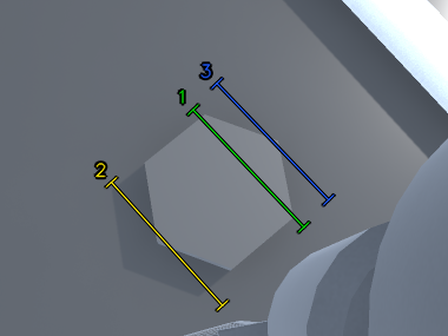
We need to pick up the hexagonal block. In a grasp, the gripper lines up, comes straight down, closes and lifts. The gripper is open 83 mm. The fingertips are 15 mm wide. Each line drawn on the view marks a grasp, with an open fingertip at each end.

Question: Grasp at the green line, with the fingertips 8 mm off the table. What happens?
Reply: It's held firmly, and lifts cleanly.
